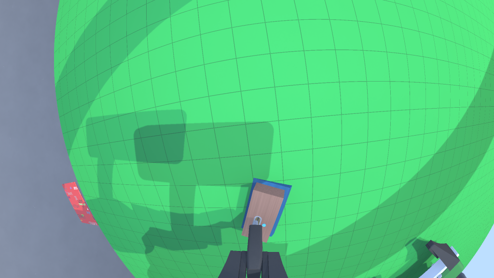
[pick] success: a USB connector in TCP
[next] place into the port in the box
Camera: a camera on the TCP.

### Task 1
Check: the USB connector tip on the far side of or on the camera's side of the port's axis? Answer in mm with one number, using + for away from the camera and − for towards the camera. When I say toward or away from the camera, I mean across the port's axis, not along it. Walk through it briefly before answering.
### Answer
Leading end at (255, 225), port at (256, 222)
Gap along the axis ≈ 2.7 mm
Pushed straight in, it lands at (256, 222)
Its miss has a component of 0.1 px towards the camera
Scale that way ≈ 1.34 px/mm
Offset = 0.1 / 1.34 = 0.1 mm
Answer: -0.1

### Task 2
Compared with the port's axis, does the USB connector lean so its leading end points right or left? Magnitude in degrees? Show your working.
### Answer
Leading end at (255, 225)
30 mm back along its center line: (253, 270)
If it were straight, that would be at (239, 269)
The difference has a component of 13.6 px right
At about 2.44 px/mm, that's 13.6 / 2.44 = 5.6 mm
Its rear end leans asin(5.6 / 30) = 11° that way, so its leading end points left
Answer: Left, 11 degrees

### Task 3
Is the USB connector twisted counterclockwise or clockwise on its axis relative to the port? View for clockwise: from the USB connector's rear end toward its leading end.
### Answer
Counterclockwise

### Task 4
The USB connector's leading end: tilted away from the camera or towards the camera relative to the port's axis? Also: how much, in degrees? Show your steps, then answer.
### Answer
If it were straight, the USB connector would be seen about 43° from end-on
It's seen about 41° from end-on
Its rear end leans 43 - 41 = 2° towards the camera, so its leading end points away from the camera
Answer: Away, 2 degrees

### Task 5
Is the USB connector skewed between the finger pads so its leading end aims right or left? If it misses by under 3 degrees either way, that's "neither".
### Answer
neither
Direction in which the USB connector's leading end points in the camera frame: [0.06, -0.24, 0.97]
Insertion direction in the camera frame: [0.25, -0.23, 0.94]
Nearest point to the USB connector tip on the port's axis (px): (255, 225)
